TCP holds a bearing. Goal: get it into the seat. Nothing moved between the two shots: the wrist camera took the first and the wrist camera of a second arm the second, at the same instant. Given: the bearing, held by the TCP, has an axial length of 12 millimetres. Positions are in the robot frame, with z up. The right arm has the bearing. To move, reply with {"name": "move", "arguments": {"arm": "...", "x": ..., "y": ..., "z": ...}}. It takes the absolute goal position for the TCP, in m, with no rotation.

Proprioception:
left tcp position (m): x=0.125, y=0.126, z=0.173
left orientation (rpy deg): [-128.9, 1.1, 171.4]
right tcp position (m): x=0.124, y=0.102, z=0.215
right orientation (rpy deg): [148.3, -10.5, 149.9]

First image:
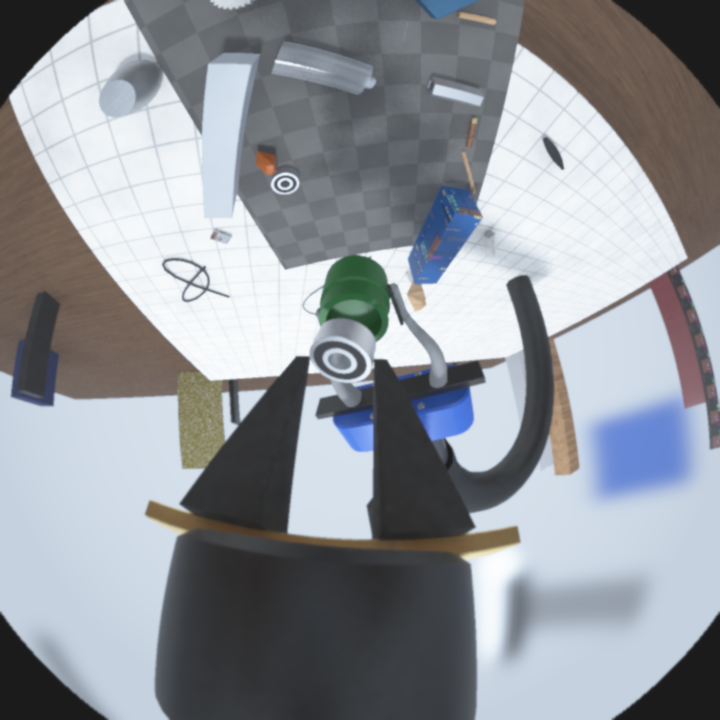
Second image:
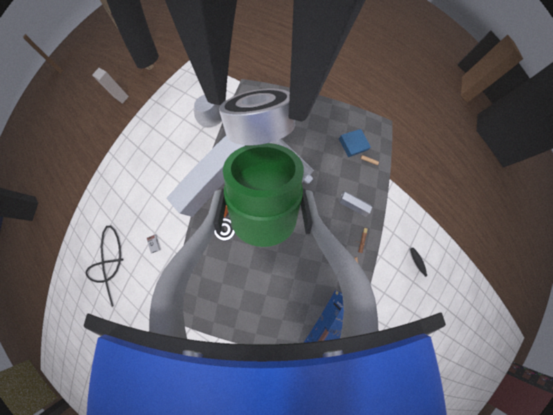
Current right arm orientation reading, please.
[148.3, -10.5, 149.9]
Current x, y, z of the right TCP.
x=0.124, y=0.102, z=0.215
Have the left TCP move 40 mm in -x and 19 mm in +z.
{"name": "move", "arguments": {"arm": "left", "x": 0.085, "y": 0.126, "z": 0.192}}
